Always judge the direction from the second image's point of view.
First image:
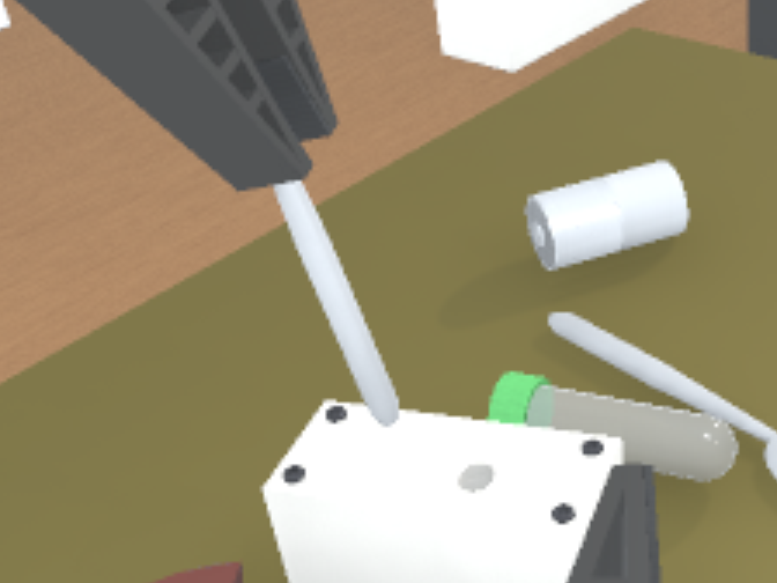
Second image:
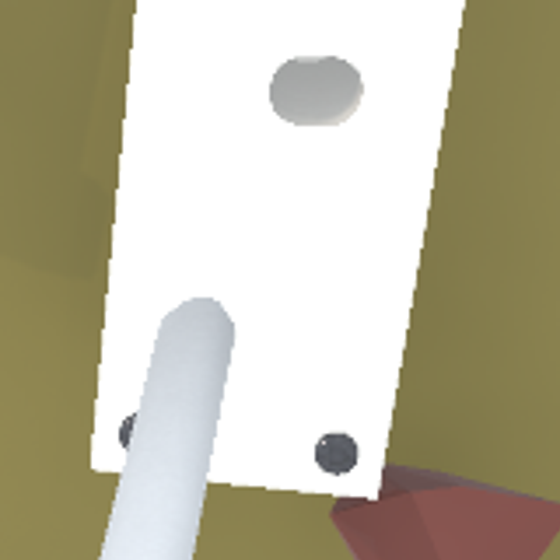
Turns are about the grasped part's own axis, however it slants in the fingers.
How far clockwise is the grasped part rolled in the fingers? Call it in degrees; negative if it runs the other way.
-15
